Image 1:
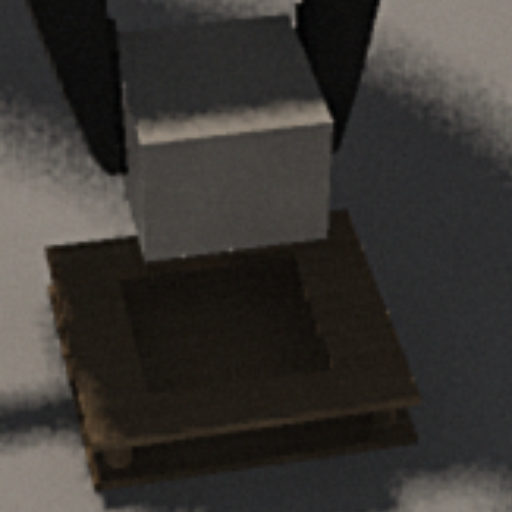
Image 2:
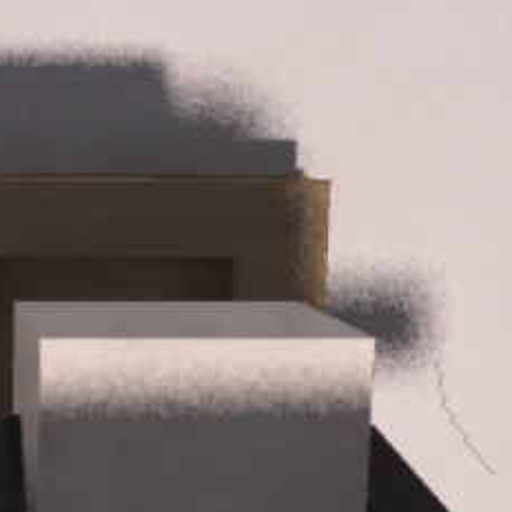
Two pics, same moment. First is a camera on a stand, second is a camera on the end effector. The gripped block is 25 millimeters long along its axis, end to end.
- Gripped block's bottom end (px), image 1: (217, 192)
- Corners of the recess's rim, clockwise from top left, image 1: (116, 272), (291, 249), (334, 368), (149, 394)
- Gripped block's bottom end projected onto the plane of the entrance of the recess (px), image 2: (110, 388)
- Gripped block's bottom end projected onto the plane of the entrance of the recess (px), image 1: (217, 318)
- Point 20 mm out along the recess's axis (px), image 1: (223, 236)
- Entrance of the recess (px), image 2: (103, 385)
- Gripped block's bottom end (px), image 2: (153, 441)
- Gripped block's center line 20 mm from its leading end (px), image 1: (217, 98)
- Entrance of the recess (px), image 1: (223, 319)
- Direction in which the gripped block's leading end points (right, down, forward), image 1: [-0.03, 0.67, 0.74]

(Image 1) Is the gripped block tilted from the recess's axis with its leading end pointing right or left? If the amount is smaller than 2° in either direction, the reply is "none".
none
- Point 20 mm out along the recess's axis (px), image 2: (130, 418)
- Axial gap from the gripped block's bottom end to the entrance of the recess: 30 mm
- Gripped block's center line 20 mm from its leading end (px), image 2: (192, 489)
